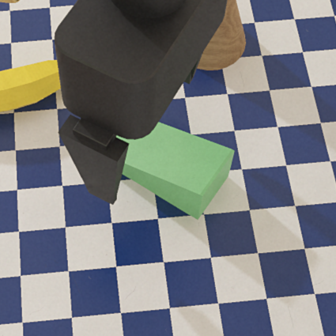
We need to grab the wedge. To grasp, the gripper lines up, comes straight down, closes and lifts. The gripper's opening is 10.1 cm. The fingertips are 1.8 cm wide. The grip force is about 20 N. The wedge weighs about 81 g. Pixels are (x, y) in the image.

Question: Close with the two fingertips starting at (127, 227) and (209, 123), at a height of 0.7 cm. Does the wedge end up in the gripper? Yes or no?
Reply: Yes
